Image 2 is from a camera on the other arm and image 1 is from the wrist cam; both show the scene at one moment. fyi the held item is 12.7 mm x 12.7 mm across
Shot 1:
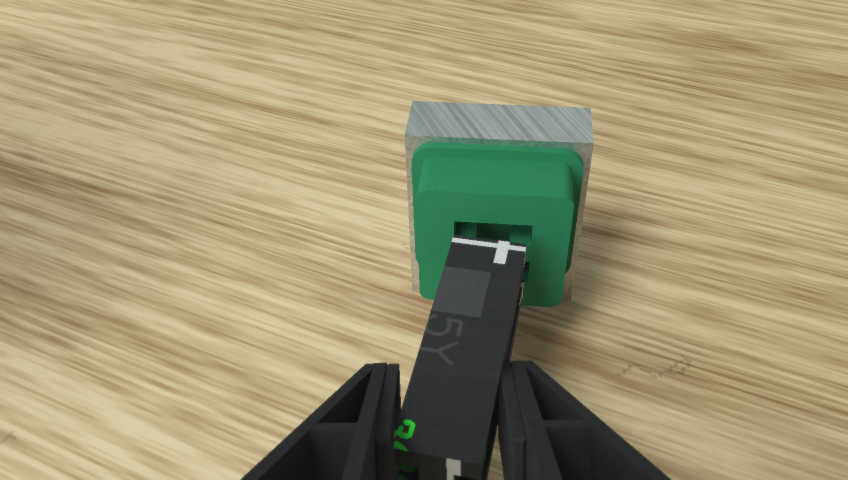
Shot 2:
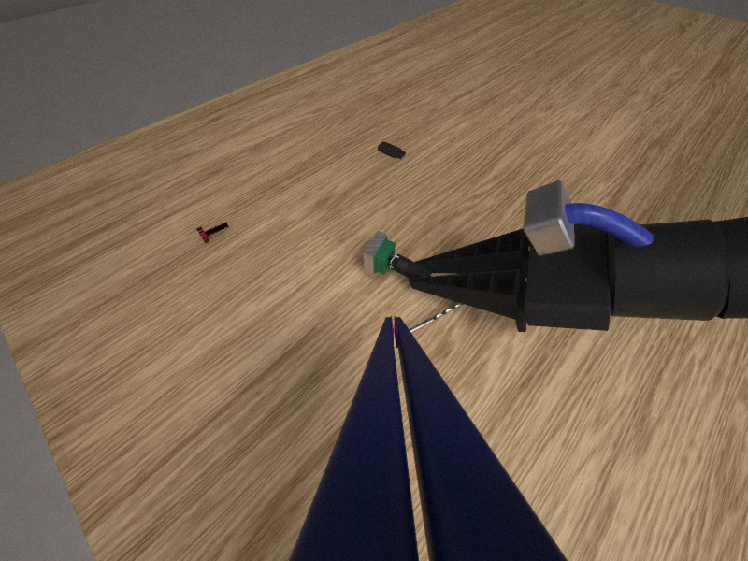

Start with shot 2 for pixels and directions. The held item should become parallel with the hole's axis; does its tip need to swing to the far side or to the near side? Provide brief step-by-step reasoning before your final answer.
If it were straight, the held item would be seen about 78° from end-on
It's seen about 75° from end-on
Its tail end leans 78 - 75 = 3° to the near side, so its tip points to the far side
Answer: Near side
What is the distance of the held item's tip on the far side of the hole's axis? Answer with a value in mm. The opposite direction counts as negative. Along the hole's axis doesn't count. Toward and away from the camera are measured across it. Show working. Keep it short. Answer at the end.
Shot 2: tip at (392, 260), hole at (389, 259)
Shot 1: tip at (489, 265), hole at (491, 252)
Let g be the gap along the axis, d the offset away from shot 2's camera, and s the offset downward in shot 2
s ≈ 0.3 mm
In shot 2 it looks 3.3 mm out along the axis: 0.98 g + 0.22 d = 3.3
In shot 1 it looks -0.3 mm across the axis (right is positive): 0.6 d - 0.8 s = -0.3
Solving: g = 3.4 mm, d = -0.1 mm
Answer: -0.1
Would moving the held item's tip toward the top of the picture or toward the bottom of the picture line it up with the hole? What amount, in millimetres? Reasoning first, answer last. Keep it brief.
Tip at (392, 260), hole at (389, 259)
Gap along the axis ≈ 3.4 mm
Pushed straight in, it lands at (389, 259)
Its miss has a component of 0.3 px toward the bottom of the picture
Scale that way ≈ 0.94 px/mm
Offset = 0.3 / 0.94 = 0.3 mm
Answer: 0.3 mm up
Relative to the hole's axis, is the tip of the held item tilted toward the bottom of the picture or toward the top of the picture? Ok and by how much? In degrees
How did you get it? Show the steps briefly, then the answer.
Tip at (392, 260)
30 mm back along its center line: (417, 273)
If it were straight, that would be at (419, 270)
The difference has a component of 3.2 px toward the bottom of the picture
At about 0.97 px/mm, that's 3.2 / 0.97 = 3.3 mm
Its tail end leans asin(3.3 / 30) = 6° that way, so its tip points toward the top of the picture
Answer: 6° up
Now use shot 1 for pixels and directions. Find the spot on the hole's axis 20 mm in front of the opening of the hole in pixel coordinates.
(486, 336)
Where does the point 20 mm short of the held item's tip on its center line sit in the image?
(467, 352)
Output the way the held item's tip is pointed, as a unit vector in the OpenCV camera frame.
[0.23, -0.67, 0.70]
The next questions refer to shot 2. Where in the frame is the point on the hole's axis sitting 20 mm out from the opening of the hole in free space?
(407, 265)
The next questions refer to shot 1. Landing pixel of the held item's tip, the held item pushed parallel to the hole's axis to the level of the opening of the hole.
(490, 252)
